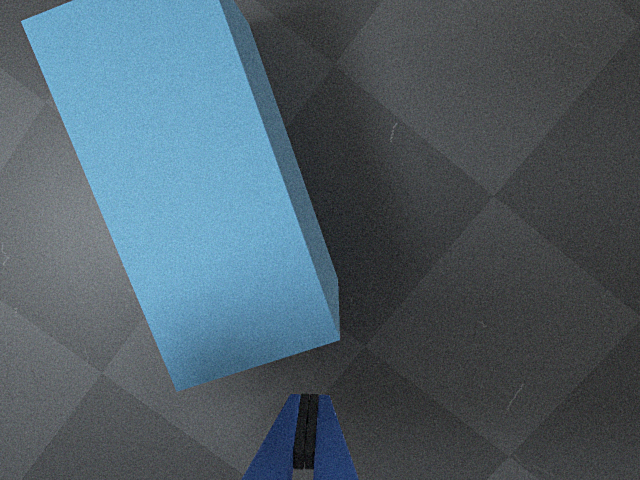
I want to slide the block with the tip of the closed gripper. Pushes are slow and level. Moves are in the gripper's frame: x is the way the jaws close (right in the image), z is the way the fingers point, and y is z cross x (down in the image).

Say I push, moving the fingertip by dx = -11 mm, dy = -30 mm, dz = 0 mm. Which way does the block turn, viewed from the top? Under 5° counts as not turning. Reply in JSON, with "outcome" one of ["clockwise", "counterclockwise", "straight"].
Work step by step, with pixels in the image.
The push goes from (309, 401) to (265, 283).
In the image, it goes mostly up.
The center of mass is at (217, 181). Projected to the push's height, it's at (226, 179).
The push's line passes through the center of mass.
Pushing up, through the center of mass, slides it with almost no turn.
Answer: {"outcome": "straight"}

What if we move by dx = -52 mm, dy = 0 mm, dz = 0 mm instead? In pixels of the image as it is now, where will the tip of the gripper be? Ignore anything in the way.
(99, 397)
